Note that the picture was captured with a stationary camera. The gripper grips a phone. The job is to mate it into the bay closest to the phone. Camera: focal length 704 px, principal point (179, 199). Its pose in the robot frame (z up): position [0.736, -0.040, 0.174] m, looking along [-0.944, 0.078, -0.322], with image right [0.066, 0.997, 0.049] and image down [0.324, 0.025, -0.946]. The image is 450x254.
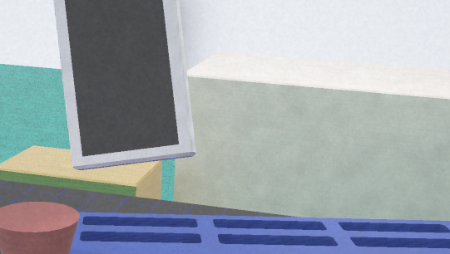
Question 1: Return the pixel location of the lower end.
(134, 163)

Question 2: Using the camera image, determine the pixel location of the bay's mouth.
(141, 237)

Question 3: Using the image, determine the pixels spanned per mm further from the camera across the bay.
0.9

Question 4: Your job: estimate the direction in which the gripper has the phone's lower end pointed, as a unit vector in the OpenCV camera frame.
[0.11, 0.99, 0.00]

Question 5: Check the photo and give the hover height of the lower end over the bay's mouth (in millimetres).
32.9 mm

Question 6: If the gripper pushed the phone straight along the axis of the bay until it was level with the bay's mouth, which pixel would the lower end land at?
(132, 237)

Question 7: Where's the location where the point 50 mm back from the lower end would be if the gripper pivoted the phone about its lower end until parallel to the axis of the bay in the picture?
(138, 39)

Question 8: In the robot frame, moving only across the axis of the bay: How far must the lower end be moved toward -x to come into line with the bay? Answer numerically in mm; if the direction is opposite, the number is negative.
0.1

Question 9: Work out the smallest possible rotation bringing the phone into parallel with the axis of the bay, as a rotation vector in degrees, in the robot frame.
[-8, 19, 0]

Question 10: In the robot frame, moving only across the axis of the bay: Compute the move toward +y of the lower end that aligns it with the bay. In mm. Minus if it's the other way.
3.7

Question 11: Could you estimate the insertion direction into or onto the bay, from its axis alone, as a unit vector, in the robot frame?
[0.00, 0.00, -1.00]

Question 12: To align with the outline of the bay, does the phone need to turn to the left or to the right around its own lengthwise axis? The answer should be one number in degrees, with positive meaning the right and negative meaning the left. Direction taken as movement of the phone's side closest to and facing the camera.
13

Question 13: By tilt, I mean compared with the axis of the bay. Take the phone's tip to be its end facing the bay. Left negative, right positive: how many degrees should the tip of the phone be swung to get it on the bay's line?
-8°

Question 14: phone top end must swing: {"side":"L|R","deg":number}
{"side":"R","deg":8}

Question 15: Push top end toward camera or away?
toward

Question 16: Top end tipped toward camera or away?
away

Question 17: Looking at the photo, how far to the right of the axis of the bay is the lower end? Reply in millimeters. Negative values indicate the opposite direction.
-3.7

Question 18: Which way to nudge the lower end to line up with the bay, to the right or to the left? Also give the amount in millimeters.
right, 3.7 mm

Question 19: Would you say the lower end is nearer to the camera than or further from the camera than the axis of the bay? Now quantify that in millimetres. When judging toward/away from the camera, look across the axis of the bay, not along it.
nearer, 0.2 mm

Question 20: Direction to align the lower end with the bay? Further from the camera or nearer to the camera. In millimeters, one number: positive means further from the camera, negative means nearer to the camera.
0.2

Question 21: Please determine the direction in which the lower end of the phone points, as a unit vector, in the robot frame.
[0.33, 0.14, -0.93]
